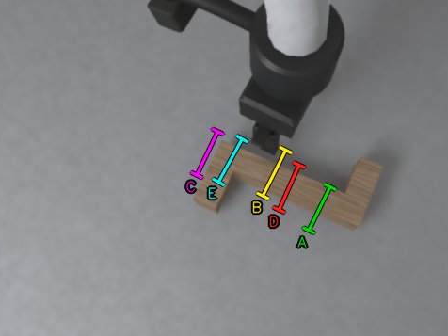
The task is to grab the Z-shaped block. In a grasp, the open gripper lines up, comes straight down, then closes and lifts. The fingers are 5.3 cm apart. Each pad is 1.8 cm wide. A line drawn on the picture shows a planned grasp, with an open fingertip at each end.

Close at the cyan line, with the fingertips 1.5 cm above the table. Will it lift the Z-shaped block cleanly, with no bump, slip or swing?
No.
